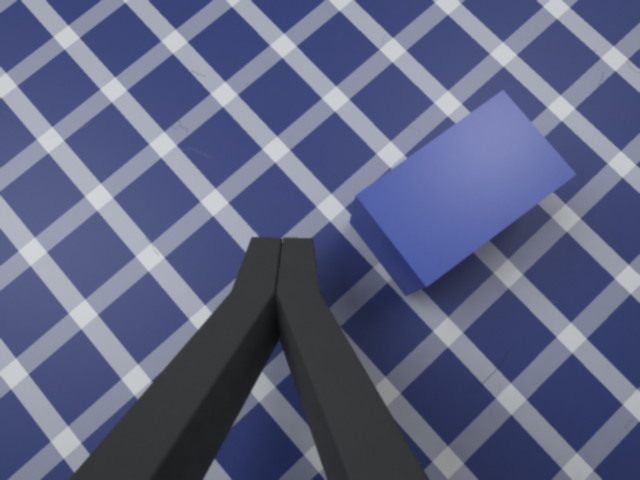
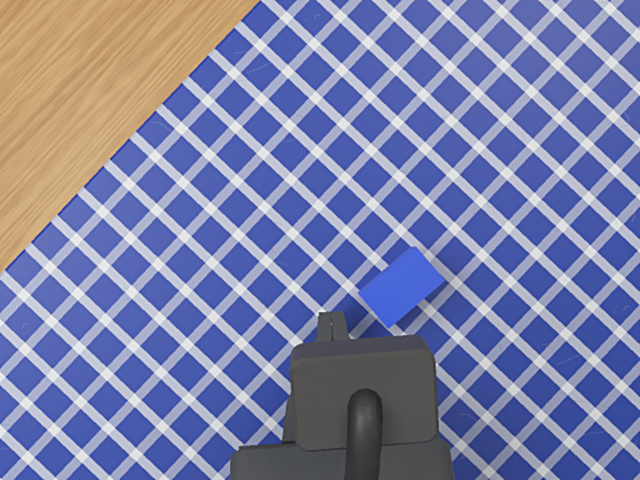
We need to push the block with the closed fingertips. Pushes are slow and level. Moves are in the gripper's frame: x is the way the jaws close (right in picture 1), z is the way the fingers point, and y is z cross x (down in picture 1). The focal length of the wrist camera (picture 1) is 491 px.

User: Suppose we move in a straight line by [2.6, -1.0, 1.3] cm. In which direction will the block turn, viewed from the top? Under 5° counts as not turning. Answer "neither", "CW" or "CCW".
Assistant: CW

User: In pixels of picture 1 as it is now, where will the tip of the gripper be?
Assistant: [391, 200]

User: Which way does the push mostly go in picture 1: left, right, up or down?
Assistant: right

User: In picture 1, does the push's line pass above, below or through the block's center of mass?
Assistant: Above it
